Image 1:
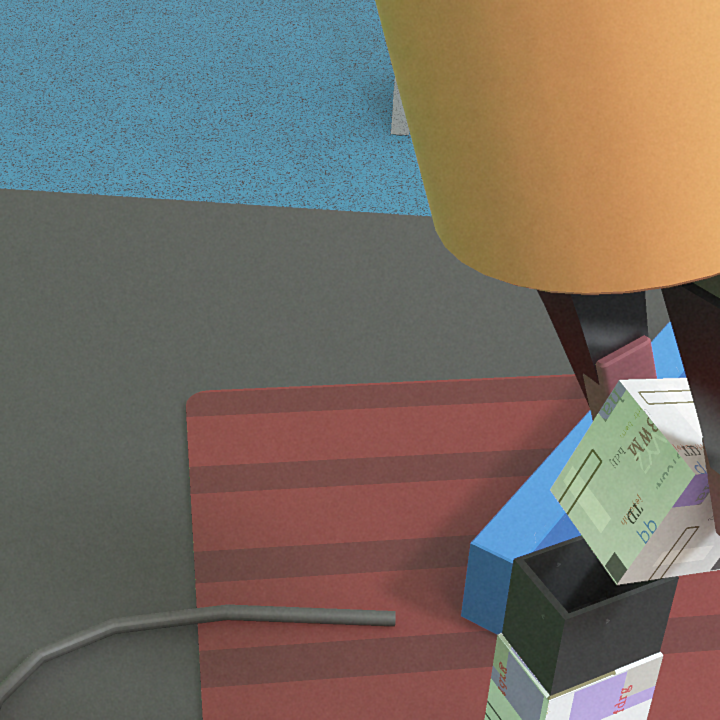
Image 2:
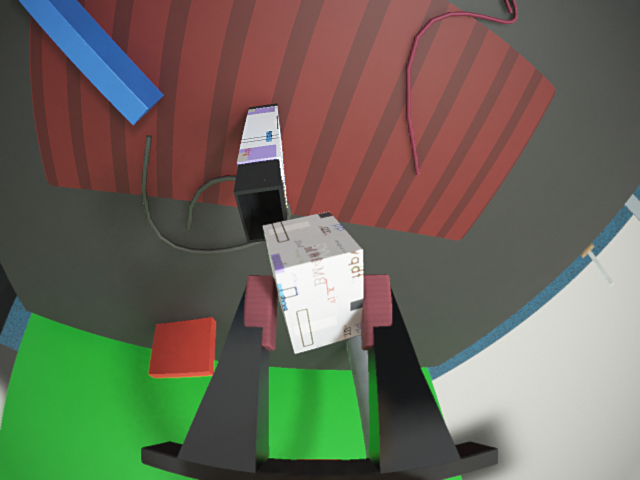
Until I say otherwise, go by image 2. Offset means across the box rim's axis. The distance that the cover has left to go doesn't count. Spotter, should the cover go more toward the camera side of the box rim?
Yes
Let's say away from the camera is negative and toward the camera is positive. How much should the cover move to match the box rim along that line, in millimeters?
+1.8 mm
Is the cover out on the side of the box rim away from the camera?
Yes
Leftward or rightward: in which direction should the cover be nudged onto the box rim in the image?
Leftward
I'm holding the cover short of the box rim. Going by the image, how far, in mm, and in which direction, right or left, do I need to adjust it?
14.8 mm, left
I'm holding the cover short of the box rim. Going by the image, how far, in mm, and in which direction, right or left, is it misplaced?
14.8 mm, right
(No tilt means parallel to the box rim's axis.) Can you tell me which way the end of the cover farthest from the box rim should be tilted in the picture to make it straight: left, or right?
Left
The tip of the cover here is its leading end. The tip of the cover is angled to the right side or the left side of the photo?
It is angled to the left side.
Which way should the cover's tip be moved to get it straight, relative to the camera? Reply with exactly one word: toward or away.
toward
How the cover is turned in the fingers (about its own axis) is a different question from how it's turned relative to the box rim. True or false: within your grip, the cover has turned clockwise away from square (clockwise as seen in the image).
False
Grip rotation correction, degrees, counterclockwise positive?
-5°
